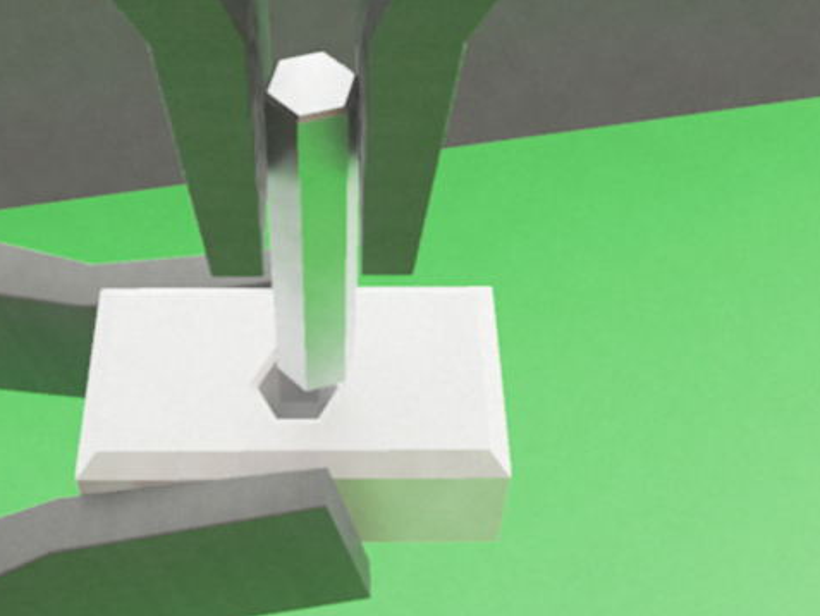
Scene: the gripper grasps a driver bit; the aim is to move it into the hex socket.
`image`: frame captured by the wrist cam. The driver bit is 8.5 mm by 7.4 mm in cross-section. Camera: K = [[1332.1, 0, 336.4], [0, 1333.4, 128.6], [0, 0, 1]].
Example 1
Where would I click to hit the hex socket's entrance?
[297, 384]
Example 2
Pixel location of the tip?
[316, 359]
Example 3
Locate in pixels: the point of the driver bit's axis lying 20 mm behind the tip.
[314, 244]
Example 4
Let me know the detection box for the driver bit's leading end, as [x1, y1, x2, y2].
[284, 332, 348, 387]
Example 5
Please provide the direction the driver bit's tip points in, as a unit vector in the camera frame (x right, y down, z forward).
[0.00, 0.67, 0.74]
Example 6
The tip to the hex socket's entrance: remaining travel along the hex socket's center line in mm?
5 mm
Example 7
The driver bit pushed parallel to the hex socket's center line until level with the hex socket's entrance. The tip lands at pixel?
[316, 386]
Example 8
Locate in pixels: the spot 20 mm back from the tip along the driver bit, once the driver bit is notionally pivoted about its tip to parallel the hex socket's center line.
[314, 244]
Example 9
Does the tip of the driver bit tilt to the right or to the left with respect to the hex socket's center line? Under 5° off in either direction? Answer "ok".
ok
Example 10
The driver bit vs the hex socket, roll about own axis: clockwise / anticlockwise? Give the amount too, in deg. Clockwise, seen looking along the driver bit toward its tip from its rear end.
Anticlockwise, 15.5°
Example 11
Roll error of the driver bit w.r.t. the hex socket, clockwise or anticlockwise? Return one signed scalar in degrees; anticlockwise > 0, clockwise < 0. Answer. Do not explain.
15.5
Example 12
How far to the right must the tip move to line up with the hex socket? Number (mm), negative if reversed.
-2
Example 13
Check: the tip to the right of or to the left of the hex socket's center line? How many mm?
Right, 2 mm
